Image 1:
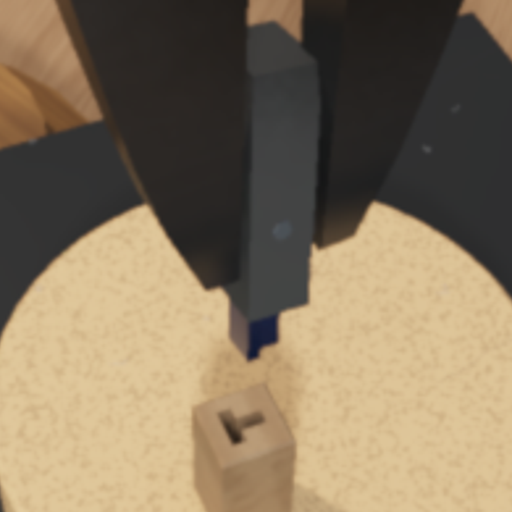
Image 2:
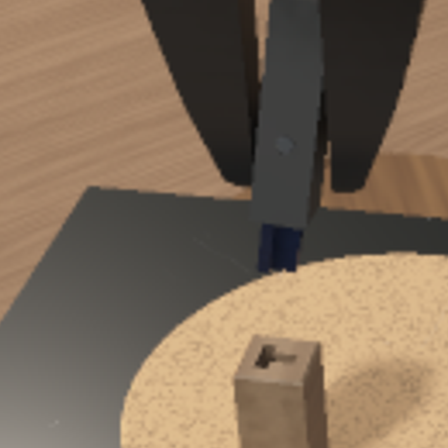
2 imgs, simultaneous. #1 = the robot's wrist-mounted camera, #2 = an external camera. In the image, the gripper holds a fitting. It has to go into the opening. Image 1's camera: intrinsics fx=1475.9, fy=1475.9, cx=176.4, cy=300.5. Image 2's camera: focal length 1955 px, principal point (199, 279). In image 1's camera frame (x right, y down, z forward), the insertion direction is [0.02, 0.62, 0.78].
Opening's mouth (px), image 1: (243, 422)
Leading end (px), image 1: (256, 345)
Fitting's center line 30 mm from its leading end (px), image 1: (262, 107)
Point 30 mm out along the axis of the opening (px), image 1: (248, 260)
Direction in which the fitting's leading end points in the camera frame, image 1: [0.01, 0.81, 0.59]
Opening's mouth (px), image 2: (277, 357)
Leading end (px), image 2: (279, 268)
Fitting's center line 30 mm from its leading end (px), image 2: (303, 42)
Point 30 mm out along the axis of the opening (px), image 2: (260, 165)
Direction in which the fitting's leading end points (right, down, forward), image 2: [-0.08, 0.92, 0.39]
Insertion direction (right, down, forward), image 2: [0.09, 0.82, 0.57]
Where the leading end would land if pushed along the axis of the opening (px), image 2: (286, 358)
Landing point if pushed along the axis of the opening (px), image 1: (254, 419)
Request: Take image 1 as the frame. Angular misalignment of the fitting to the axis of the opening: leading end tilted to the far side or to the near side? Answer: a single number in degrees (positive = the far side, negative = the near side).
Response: -15
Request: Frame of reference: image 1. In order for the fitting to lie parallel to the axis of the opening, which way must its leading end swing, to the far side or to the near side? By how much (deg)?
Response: Far side, 15 degrees
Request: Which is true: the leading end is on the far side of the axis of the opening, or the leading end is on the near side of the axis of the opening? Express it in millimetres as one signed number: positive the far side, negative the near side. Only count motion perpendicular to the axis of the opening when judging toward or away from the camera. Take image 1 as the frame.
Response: 0.5
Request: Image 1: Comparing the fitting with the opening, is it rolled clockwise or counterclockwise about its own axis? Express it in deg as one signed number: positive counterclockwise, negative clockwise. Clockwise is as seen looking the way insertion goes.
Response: 3
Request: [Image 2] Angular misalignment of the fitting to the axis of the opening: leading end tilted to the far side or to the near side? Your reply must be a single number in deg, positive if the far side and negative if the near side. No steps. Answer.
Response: -12
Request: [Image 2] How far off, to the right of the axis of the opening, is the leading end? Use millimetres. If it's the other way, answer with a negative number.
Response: 1.3
